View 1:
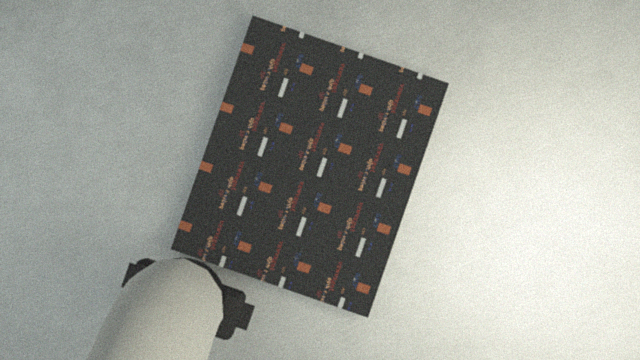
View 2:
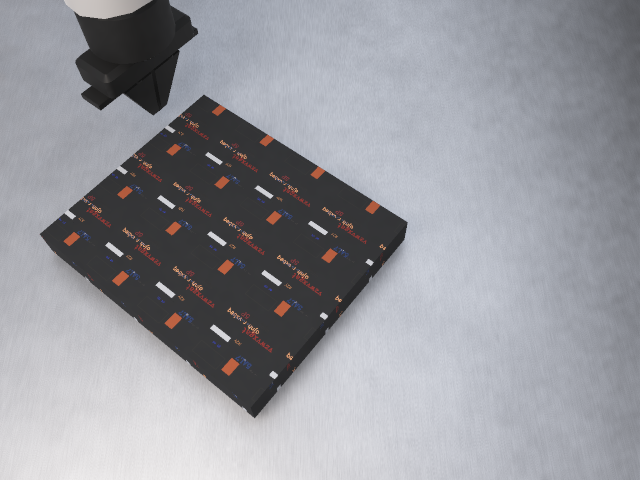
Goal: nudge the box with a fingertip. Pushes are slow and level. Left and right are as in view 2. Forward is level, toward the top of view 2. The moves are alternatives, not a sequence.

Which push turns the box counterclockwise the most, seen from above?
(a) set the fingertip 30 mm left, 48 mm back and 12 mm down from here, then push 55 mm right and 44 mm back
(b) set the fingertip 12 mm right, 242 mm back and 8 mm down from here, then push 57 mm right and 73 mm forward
(b)

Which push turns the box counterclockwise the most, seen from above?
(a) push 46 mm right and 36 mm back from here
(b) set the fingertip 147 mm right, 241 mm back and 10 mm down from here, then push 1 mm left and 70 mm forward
(b)

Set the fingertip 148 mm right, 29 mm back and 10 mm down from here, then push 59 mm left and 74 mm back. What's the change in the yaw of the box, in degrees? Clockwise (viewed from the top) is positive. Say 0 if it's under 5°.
0

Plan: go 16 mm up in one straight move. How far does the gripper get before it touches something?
All the way

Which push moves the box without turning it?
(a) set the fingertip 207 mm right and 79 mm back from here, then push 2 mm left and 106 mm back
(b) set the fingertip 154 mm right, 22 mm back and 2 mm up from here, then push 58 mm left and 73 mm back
(b)

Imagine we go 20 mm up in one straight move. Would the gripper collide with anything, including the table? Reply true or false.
false

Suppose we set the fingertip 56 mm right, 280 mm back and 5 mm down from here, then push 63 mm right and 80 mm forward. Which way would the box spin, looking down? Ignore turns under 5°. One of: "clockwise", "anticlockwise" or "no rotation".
anticlockwise

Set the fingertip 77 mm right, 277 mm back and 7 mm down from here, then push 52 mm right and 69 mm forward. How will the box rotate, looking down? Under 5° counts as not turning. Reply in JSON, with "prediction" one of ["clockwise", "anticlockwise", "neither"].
{"prediction": "anticlockwise"}

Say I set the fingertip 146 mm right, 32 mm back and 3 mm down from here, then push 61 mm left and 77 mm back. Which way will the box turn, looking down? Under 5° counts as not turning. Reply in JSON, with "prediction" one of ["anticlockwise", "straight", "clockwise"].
{"prediction": "straight"}

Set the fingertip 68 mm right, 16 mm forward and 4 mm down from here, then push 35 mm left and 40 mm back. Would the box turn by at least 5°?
Yes
